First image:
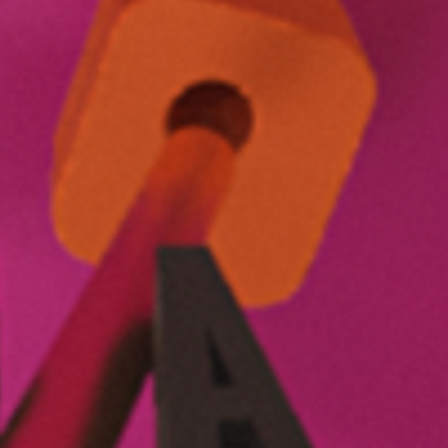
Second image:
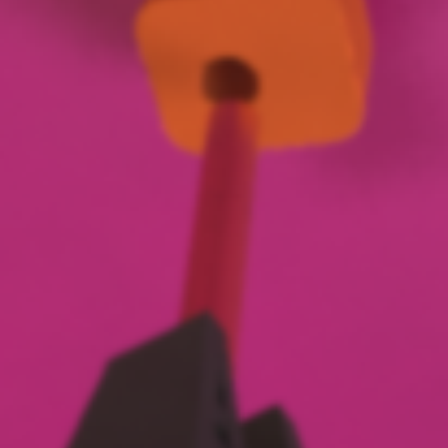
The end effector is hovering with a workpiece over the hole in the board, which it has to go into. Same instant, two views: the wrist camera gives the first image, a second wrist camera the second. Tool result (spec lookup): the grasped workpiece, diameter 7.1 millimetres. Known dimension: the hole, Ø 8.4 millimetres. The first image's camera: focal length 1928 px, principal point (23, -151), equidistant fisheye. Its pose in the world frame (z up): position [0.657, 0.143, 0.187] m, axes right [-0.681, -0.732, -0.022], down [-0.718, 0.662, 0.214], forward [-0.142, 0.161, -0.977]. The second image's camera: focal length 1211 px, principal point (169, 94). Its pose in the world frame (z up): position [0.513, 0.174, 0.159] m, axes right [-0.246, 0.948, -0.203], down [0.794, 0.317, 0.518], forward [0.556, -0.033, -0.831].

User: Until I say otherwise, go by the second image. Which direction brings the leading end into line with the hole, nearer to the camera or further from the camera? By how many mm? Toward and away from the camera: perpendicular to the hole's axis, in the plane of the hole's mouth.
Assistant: Nearer, 0.3 mm

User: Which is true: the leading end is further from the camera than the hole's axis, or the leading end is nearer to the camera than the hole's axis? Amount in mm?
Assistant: Further, 0.3 mm

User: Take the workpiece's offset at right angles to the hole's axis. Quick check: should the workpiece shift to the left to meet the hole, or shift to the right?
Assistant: It should shift to the left.

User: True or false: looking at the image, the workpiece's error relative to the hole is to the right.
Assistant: True

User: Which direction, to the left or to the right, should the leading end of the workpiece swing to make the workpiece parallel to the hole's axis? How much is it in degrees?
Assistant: Right, 7°

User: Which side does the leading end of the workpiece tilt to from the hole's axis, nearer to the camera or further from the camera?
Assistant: Nearer

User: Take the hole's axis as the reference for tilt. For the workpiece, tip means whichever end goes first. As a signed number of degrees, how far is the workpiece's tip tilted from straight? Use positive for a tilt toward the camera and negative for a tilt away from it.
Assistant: +11°
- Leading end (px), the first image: (197, 165)
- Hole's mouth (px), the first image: (210, 122)
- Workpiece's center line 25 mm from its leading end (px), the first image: (147, 267)
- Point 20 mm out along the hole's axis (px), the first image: (227, 206)
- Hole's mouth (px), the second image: (228, 84)
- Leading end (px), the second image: (234, 119)
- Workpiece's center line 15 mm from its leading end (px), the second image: (223, 205)
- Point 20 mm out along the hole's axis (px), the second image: (202, 166)
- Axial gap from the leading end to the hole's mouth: 7.5 mm
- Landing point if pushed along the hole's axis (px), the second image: (243, 90)
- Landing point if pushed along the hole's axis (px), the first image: (191, 135)

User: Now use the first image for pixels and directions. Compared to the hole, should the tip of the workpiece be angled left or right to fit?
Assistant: Left.
